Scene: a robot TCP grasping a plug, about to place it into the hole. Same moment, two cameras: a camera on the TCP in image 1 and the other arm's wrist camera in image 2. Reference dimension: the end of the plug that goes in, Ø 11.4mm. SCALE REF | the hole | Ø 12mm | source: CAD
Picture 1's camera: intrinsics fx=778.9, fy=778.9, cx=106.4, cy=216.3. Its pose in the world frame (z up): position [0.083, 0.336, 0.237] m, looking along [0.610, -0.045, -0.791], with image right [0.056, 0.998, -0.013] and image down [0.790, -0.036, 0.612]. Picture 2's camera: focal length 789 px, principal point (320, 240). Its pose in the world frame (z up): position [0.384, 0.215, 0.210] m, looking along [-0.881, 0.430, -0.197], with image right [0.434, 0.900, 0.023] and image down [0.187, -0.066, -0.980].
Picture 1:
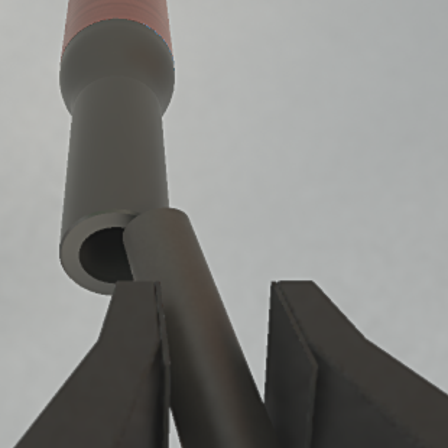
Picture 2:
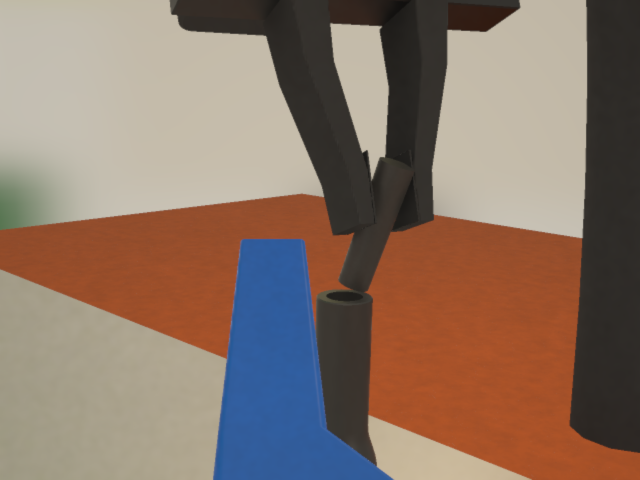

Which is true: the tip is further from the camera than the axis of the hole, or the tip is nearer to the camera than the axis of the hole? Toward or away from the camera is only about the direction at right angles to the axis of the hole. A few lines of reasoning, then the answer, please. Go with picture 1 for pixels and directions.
Picture 1: tip at (156, 231), hole at (115, 256)
Picture 2: tip at (353, 284), hole at (344, 296)
Let g be the gap along the axis, d the offset away from picture 1's camera, and s the offset to the right in picture 1
s ≈ 6.5 mm
In picture 1 it looks -3.9 mm out along the axis: 0.65 g + 0.76 d - 0.03 s = -3.9
In picture 2 it looks 4.0 mm out along the axis: 0.96 g - 0.24 d + 0.12 s = 4.0
Solving: g = 1.8 mm, d = -6.4 mm
Answer: Nearer
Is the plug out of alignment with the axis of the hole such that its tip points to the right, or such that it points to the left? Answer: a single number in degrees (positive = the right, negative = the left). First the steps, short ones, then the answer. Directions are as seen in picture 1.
Tip at (156, 231)
30 mm back along its center line: (216, 405)
If it were straight, that would be at (165, 383)
The difference has a component of 52.6 px to the right
At about 7.92 px/mm, that's 52.6 / 7.92 = 6.6 mm
Its back end leans asin(6.6 / 30) = 13° that way, so its tip points to the left
Answer: -13
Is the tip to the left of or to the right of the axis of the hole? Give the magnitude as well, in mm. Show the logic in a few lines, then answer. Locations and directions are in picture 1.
Tip at (156, 231), hole at (115, 256)
Gap along the axis ≈ 1.8 mm
Pushed straight in, it lands at (156, 223)
Its miss has a component of 40.8 px to the right
Scale that way ≈ 6.31 px/mm
Offset = 40.8 / 6.31 = 6.5 mm
Answer: Right, 6.5 mm
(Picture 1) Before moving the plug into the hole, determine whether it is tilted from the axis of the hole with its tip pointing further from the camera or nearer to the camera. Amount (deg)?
Nearer, 13°
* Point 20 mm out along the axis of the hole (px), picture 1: (115, 348)
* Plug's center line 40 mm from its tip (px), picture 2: (393, 173)
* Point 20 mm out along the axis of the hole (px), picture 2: (346, 236)
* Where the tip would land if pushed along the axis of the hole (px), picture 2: (353, 289)
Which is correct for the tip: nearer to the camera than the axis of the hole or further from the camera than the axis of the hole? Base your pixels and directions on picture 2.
Further
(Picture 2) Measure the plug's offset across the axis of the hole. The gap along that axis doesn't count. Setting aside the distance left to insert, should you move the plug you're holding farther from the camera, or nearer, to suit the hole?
Nearer
